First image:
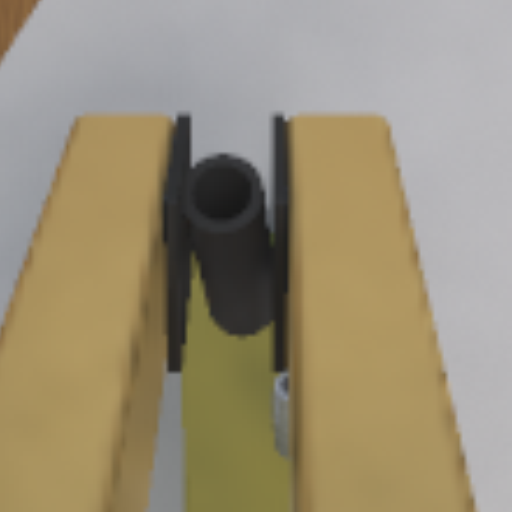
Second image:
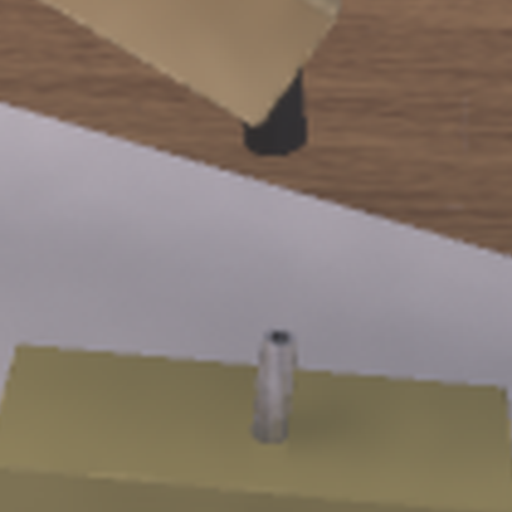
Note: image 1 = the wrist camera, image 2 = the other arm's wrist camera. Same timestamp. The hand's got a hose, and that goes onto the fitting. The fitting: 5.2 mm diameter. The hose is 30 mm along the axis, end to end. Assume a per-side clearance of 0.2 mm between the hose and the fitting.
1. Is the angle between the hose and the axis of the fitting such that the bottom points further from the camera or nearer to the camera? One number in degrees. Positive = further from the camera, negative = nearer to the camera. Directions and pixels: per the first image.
10.2
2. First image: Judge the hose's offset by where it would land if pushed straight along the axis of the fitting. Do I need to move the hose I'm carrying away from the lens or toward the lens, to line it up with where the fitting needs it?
I need to move it away from the lens.
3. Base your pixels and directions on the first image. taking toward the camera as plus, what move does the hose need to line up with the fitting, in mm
-3 mm
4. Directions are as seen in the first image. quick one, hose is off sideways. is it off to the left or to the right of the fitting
to the left
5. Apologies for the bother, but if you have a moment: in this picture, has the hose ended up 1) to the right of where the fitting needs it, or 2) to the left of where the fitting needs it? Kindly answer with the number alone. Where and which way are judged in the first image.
2
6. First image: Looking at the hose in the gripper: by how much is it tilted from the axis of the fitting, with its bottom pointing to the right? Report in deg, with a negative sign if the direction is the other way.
1.6
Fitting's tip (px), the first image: (290, 385)
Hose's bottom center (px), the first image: (243, 302)
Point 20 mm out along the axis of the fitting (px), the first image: (286, 305)
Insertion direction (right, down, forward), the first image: [0.04, 0.72, 0.69]
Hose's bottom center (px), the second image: (276, 142)
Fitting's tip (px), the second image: (279, 337)
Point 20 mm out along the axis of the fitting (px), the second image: (292, 208)
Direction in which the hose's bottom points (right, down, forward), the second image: [0.13, 0.81, 0.57]
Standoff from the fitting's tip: 26 mm
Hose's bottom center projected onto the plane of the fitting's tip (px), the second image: (260, 313)
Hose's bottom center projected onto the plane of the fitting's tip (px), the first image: (253, 408)
